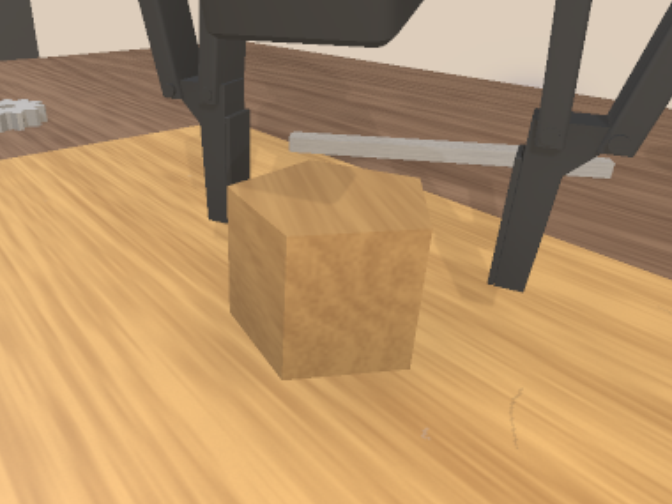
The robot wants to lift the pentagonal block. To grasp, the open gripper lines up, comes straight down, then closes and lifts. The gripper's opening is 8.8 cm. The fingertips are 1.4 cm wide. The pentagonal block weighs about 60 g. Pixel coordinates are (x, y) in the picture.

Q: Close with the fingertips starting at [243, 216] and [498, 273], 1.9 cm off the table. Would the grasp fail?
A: No.
